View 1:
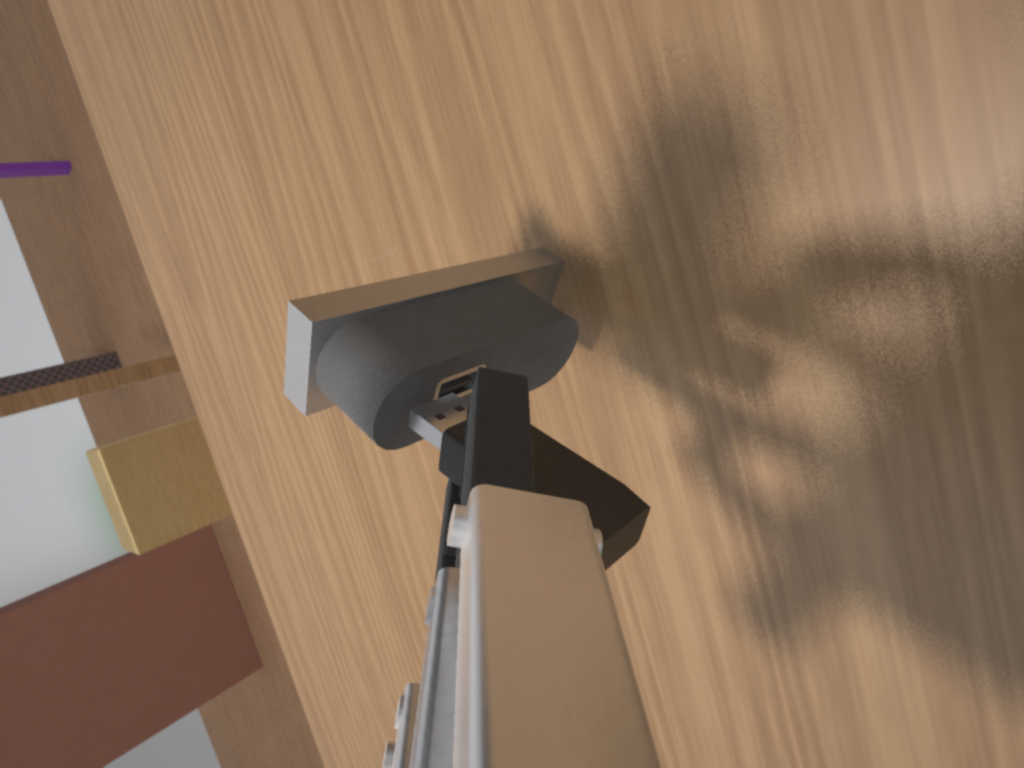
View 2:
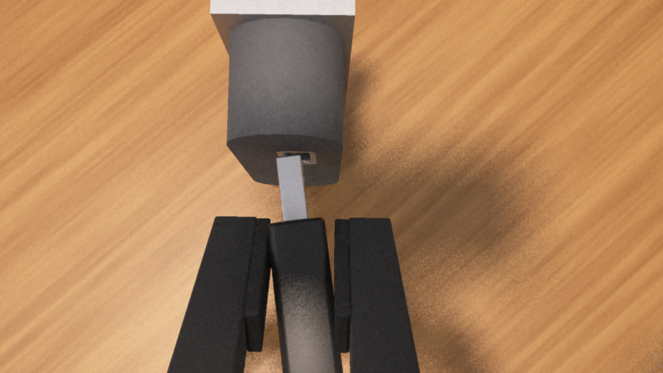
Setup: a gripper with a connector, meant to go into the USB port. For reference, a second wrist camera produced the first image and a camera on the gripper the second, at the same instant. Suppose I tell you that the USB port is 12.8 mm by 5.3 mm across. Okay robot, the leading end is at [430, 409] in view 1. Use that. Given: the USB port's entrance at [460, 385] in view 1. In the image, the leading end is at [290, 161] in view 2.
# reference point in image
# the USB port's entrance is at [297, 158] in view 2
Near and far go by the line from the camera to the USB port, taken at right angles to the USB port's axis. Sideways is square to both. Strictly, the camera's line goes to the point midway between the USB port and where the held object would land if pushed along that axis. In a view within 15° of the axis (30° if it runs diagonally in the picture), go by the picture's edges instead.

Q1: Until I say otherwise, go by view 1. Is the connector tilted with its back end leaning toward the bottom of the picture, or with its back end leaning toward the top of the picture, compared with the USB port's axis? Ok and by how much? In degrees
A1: 5.2 degrees up

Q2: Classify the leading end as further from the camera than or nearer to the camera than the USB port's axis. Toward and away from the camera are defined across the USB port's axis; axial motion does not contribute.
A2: Nearer

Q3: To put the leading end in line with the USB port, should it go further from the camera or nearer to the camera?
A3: Further

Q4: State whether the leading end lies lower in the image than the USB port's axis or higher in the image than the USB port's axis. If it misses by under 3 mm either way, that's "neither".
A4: Lower

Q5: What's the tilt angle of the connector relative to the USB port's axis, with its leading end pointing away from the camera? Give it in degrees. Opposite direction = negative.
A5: 5.4
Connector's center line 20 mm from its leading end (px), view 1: [498, 456]
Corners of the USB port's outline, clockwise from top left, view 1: [440, 383], [482, 368], [477, 386], [436, 402]
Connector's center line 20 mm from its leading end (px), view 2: [302, 266]
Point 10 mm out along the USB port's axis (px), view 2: [296, 206]
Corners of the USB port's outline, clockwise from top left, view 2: [282, 152], [309, 152], [311, 163], [286, 163]
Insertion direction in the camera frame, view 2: [0.01, -0.99, 0.13]
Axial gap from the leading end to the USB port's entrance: 2 mm
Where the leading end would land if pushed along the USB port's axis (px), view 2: [290, 148]
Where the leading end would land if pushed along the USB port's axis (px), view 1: [423, 402]

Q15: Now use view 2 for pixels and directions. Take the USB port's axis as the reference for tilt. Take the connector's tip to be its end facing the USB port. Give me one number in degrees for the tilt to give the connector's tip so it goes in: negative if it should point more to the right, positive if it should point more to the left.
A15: -7.5°

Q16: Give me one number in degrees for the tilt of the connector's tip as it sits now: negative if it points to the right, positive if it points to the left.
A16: +7.5°
